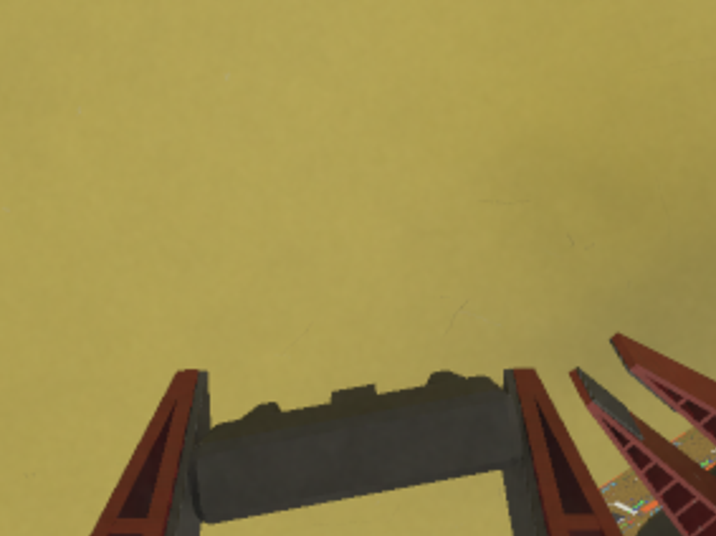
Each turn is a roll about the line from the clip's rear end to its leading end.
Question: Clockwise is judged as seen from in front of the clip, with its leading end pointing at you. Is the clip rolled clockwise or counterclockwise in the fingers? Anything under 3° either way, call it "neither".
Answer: clockwise
